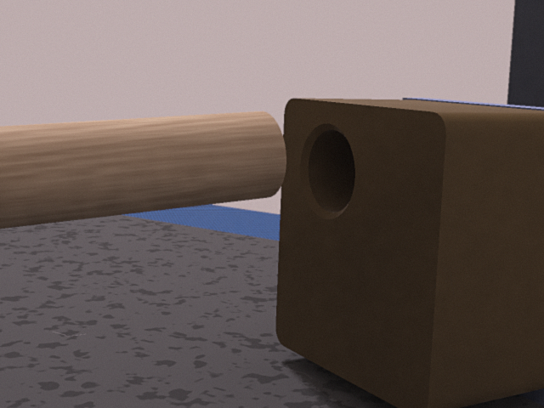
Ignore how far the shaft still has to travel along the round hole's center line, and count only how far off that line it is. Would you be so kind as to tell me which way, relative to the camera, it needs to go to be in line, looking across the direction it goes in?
Away from the camera

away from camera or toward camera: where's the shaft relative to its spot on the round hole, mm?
toward camera, 0.9 mm

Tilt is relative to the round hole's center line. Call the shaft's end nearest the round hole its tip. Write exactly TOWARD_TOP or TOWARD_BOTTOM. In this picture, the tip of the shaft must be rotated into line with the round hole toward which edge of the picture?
TOWARD_BOTTOM

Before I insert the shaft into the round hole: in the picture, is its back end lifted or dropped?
Dropped

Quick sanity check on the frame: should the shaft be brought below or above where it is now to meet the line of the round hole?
Below

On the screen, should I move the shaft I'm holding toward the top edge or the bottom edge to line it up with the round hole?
bottom

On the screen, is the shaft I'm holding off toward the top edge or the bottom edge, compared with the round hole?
top
